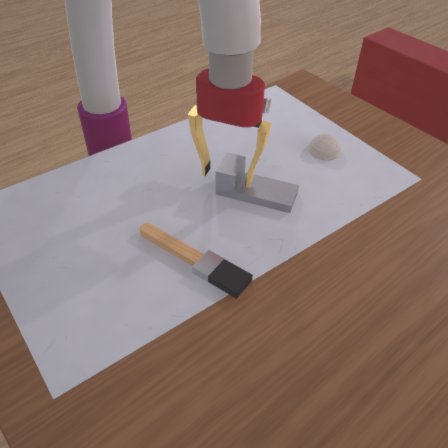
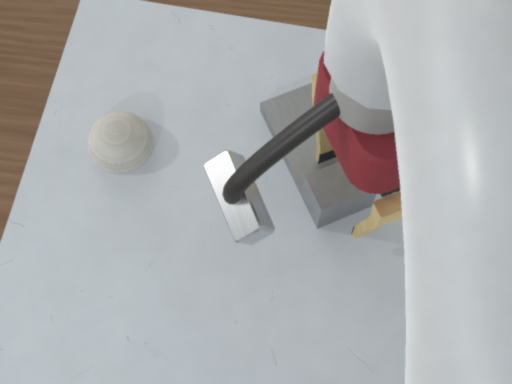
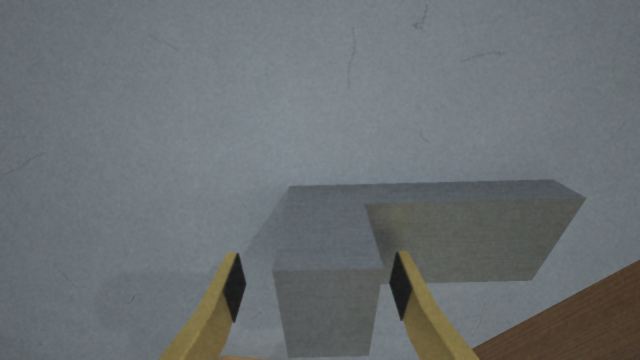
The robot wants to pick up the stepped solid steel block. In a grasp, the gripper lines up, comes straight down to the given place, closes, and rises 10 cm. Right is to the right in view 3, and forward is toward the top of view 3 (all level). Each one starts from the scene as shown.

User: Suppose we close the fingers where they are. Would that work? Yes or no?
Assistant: Yes

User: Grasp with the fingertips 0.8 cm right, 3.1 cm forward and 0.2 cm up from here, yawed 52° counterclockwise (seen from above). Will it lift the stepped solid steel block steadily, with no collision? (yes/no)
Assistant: no

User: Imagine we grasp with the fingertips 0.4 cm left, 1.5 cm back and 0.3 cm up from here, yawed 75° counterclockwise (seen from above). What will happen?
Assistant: A finger hits the stepped solid steel block on the way in.
